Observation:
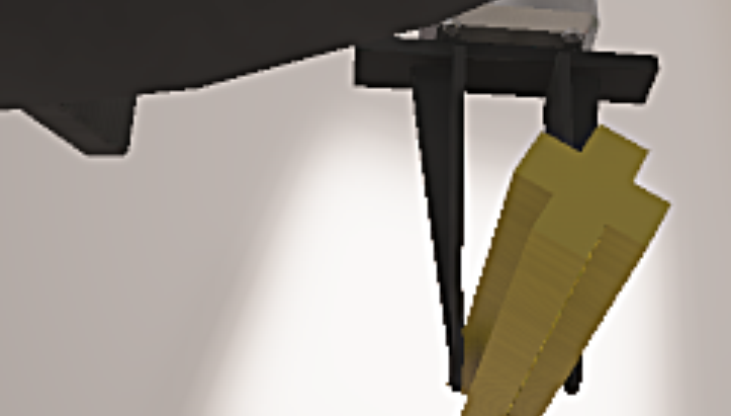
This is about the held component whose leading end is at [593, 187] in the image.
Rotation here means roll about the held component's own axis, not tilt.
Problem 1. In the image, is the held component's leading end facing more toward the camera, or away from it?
toward
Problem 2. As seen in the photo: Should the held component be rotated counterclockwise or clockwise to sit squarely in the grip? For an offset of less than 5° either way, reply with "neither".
counterclockwise
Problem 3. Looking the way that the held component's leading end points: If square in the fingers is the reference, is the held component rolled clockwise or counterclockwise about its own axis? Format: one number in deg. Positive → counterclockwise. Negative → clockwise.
31
